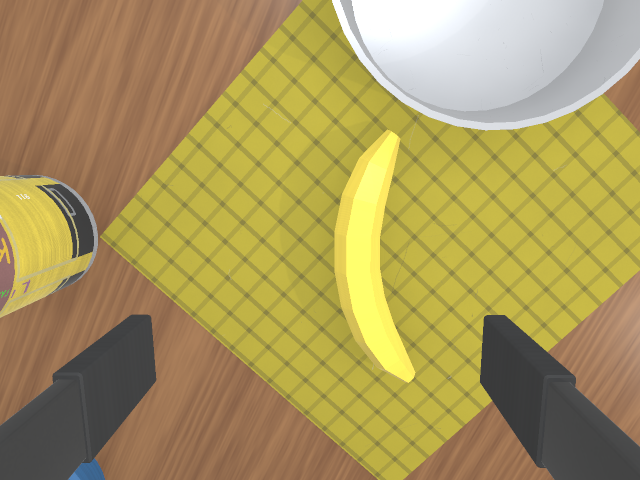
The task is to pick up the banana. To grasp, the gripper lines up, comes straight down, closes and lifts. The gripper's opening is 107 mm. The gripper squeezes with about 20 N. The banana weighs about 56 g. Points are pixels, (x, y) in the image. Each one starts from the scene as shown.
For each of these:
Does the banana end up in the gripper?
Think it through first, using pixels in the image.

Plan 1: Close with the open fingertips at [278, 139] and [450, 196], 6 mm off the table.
Way in: clear.
The fingers overlap it by 15 mm from their tips.
Width at the pads: 23 mm
Once gripped, the pads press on it about 5° from head-on.
Weight: about 56 g
Center of mass: [368, 267], 58 mm horizontally from the middle of where it's gripped
The pads can hold that.
Answer: Yes

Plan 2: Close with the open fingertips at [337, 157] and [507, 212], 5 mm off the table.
Way in: clear.
The fingers overlap it by 16 mm from their tips.
Width at the pads: 29 mm
Once gripped, the pads press on it about 5° from head-on.
Weight: about 56 g
Center of mass: [368, 267], 59 mm horizontally from the middle of where it's gripped
The pads can hold that.
Answer: Yes

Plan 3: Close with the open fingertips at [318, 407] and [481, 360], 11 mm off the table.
Way in: clear.
The fingers overlap it by 4 mm from their tips.
They meet a corner or a slope.
That's too steep for friction to hold.
Answer: No
